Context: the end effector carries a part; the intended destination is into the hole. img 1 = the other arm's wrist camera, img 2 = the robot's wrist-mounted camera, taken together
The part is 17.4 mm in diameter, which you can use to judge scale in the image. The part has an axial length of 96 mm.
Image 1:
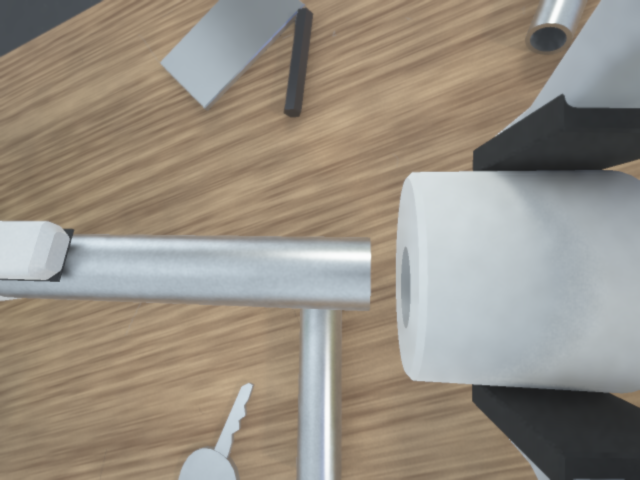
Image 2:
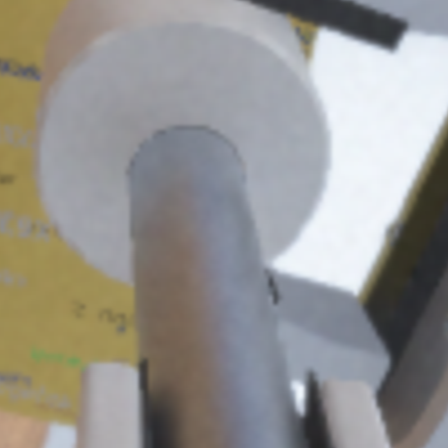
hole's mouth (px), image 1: [405, 286]
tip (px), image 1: [369, 273]
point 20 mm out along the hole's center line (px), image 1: [319, 284]
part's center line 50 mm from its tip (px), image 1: [172, 268]
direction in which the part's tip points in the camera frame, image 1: [0.99, 0.01, -0.12]
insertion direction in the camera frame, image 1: [0.99, 0.01, -0.13]
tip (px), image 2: [185, 181]
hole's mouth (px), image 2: [186, 180]
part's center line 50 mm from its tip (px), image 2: [206, 331]
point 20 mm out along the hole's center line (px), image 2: [192, 231]
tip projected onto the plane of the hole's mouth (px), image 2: [183, 162]
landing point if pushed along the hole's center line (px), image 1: [404, 274]
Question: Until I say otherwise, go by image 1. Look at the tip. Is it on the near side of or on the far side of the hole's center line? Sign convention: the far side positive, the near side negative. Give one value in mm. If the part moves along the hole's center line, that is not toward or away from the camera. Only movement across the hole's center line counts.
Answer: 1.3
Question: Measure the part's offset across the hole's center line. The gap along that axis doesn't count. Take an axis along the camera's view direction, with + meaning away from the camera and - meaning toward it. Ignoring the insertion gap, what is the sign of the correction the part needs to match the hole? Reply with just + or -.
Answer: -
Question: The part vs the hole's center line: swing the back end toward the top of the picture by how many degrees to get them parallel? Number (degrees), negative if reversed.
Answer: 0
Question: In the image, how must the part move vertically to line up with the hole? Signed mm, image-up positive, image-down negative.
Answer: -2.8 mm
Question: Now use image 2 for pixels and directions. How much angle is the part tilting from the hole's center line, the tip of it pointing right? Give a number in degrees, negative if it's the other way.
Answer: 0
